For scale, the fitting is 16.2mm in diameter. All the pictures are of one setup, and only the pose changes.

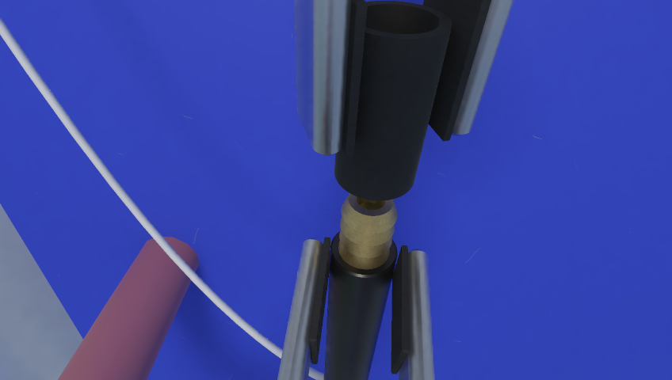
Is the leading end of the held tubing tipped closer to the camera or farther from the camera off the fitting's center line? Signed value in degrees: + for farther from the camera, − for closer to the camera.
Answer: 0
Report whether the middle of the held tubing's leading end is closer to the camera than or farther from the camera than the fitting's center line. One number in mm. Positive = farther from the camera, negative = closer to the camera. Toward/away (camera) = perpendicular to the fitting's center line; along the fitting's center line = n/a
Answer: 0
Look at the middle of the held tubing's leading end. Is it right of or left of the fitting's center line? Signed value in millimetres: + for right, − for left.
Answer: 0
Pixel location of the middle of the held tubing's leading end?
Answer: (374, 173)
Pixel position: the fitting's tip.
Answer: (370, 199)
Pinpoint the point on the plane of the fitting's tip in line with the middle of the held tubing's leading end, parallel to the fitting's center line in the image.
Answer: (370, 199)

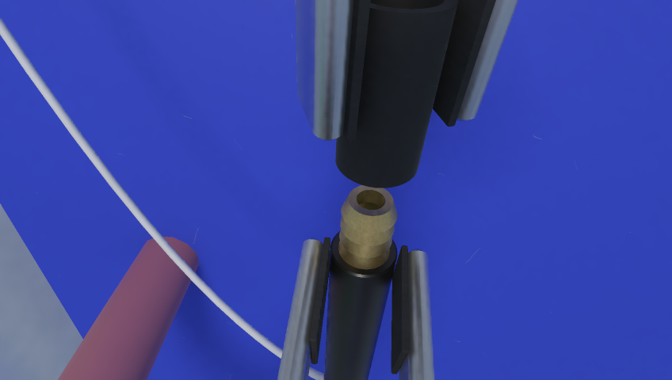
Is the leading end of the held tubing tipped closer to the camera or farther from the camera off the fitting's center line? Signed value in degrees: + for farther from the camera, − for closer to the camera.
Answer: 0
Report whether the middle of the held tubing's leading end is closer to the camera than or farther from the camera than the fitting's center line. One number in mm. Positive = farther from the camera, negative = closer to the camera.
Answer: 0
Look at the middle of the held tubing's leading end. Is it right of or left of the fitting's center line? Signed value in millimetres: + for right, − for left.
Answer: 0
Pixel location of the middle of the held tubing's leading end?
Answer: (376, 161)
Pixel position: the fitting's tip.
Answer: (370, 199)
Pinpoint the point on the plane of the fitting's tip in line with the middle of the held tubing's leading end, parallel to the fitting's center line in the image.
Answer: (370, 199)

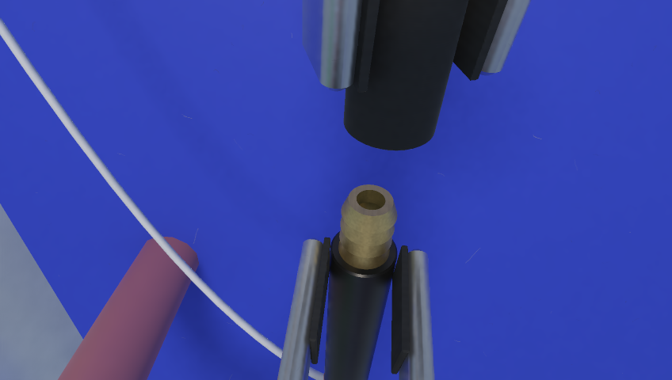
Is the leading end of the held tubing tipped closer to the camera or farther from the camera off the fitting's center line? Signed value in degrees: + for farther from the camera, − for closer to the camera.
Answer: 0
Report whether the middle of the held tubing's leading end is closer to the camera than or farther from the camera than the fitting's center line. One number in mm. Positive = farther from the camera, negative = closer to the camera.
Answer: -1
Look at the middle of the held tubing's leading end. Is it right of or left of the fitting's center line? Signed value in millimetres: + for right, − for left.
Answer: 2
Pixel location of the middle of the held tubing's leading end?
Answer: (388, 124)
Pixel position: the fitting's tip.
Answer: (370, 199)
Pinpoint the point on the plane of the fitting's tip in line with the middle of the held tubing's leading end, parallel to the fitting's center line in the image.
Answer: (376, 203)

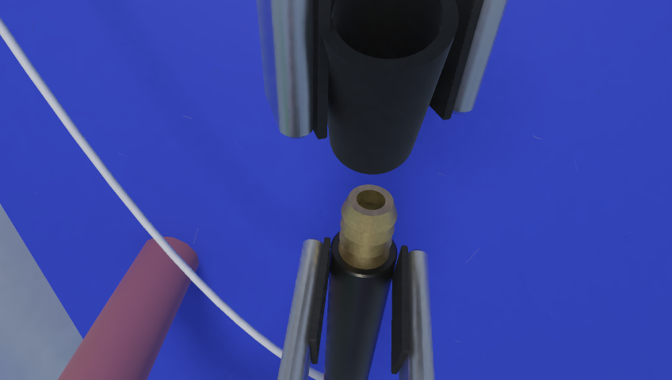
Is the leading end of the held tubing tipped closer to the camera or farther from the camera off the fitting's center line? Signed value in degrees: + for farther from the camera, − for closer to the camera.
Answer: 28
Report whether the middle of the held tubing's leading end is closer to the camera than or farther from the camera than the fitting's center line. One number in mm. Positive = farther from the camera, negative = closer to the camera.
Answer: 2
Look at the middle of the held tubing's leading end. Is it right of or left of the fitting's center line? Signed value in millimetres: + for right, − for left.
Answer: -2
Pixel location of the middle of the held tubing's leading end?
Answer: (371, 135)
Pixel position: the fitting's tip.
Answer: (370, 199)
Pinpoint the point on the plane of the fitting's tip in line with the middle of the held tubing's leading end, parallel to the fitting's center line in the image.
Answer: (364, 194)

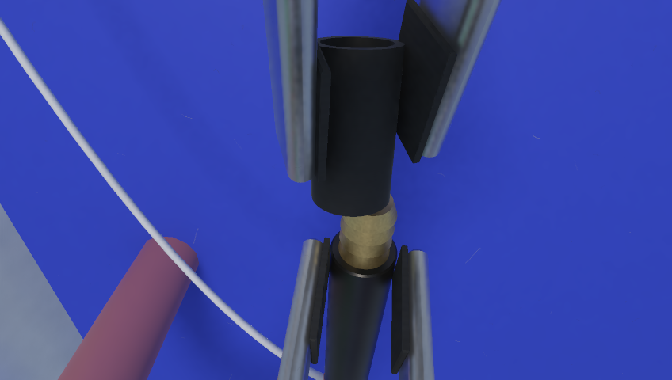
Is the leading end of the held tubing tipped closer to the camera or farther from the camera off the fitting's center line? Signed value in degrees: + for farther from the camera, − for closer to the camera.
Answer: -14
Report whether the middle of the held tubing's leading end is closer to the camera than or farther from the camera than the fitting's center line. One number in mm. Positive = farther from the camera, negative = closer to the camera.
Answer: -2
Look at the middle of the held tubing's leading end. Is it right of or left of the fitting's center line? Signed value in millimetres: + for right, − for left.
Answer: -6
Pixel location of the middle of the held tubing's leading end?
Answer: (350, 196)
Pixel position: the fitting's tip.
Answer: (370, 199)
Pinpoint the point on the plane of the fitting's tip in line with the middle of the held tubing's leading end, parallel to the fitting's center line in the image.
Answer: (349, 203)

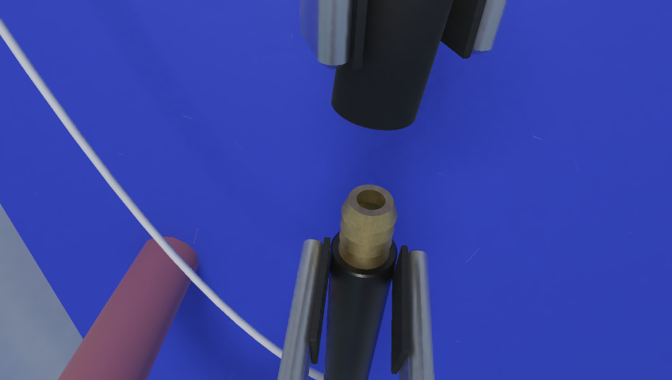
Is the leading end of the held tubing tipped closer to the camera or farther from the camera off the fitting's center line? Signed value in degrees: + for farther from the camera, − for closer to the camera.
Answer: -3
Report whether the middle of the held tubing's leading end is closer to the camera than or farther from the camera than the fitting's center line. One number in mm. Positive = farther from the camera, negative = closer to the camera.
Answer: 5
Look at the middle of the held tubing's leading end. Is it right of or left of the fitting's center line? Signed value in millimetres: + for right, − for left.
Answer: -2
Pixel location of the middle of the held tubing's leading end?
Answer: (373, 108)
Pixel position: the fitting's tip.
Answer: (370, 199)
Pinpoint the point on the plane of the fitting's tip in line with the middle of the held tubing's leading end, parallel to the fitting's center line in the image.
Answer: (363, 186)

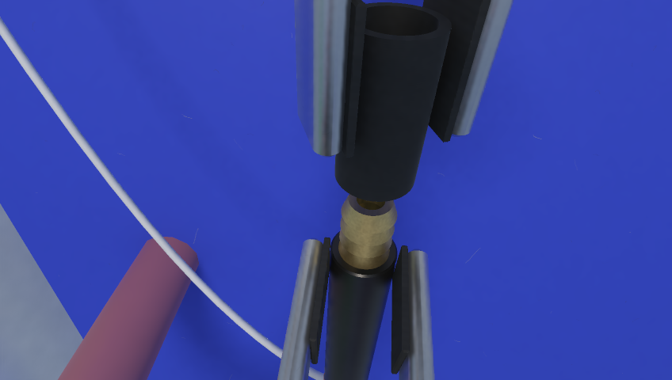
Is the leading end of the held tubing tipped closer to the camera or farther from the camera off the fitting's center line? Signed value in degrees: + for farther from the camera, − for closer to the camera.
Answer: 0
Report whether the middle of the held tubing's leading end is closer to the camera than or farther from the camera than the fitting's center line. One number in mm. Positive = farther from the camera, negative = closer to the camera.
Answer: 0
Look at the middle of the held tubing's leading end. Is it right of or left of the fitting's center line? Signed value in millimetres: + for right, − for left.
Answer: 0
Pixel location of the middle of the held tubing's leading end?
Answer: (374, 174)
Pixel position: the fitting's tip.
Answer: (370, 199)
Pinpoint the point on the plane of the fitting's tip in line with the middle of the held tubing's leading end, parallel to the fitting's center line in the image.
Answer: (370, 199)

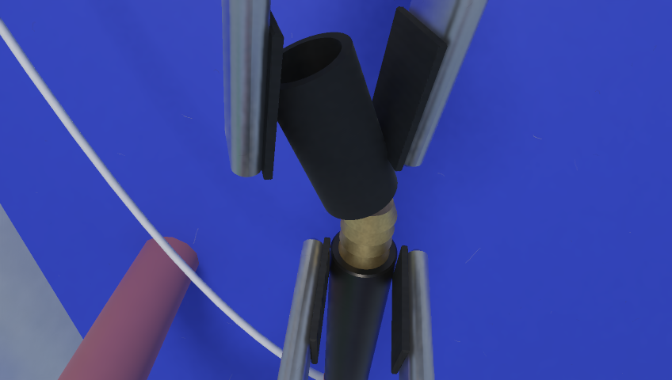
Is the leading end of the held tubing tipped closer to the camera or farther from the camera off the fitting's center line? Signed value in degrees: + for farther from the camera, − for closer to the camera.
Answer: 5
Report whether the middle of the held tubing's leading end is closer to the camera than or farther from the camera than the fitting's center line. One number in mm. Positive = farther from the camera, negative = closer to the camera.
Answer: -1
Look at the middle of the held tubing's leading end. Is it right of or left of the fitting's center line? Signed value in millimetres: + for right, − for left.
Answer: -3
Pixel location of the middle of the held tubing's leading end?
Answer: (359, 190)
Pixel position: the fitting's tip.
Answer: (370, 199)
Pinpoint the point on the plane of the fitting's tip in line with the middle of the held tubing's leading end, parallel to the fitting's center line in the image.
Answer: (358, 201)
